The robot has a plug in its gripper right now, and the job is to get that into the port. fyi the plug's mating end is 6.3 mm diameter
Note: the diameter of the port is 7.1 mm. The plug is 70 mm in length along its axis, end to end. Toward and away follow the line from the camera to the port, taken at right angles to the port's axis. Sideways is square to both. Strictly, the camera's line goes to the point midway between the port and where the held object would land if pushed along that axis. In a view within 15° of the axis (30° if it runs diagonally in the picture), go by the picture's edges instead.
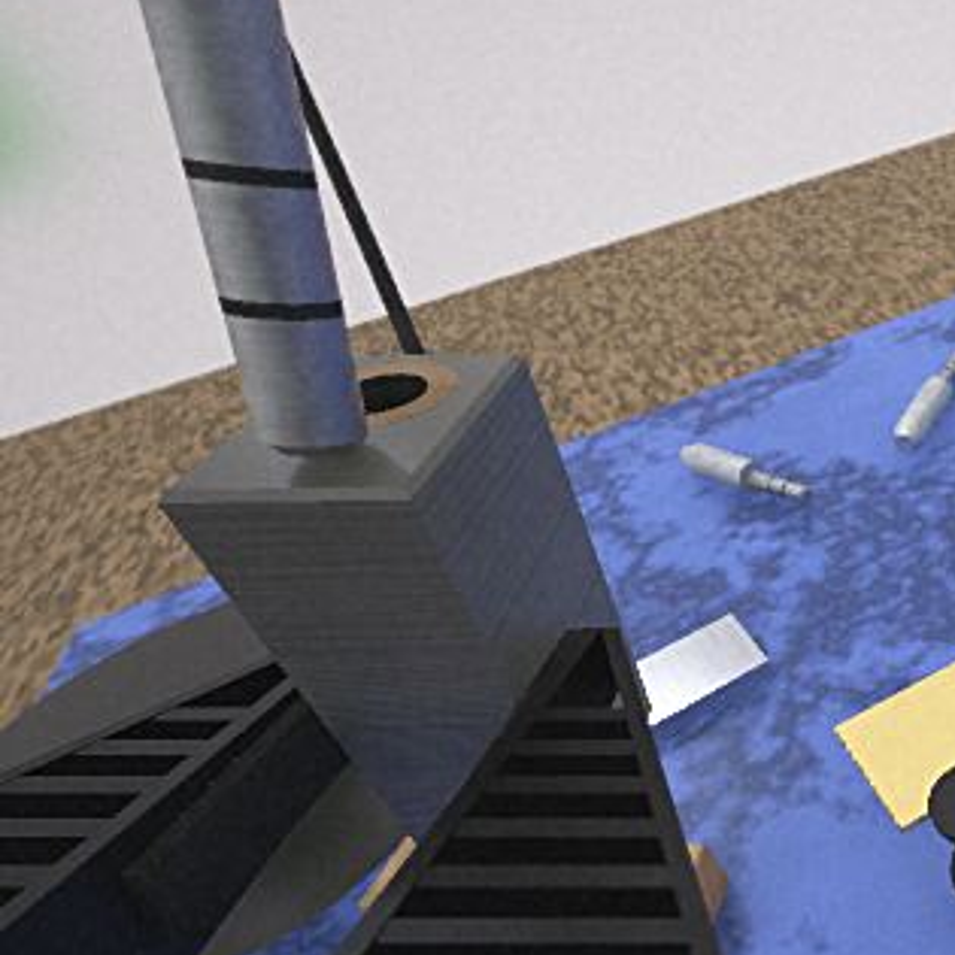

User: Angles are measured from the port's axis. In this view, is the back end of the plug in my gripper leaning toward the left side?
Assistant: No

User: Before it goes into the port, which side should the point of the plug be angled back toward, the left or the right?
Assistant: It should be angled back toward the right.

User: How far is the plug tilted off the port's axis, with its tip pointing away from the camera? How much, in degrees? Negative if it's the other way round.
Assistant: -7.8

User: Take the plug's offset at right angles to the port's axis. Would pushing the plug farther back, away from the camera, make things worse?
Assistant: No
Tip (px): x=317, y=447
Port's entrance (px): x=378, y=394
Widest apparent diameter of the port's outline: 103 px
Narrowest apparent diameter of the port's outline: 37 px
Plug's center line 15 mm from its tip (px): x=260, y=209
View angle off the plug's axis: 74.0°

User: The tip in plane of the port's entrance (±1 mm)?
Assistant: Yes
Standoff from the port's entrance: 0.08 cm
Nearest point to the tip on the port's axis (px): x=374, y=385
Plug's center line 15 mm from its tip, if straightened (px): x=184, y=218
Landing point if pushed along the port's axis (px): x=323, y=457
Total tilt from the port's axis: 16.4°
